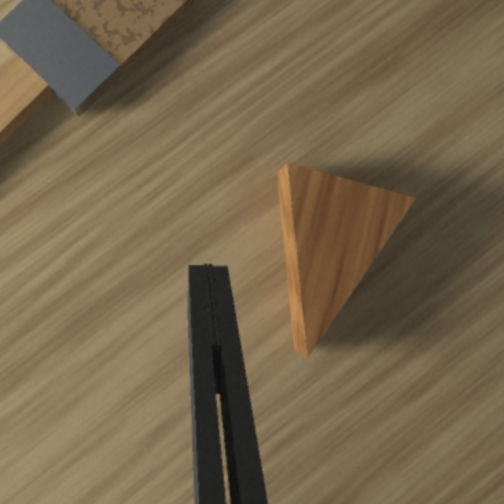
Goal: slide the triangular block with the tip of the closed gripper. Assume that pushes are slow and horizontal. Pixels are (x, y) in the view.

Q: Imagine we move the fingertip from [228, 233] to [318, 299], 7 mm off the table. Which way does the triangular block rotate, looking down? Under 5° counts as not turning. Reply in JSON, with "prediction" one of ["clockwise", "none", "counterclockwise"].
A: {"prediction": "counterclockwise"}
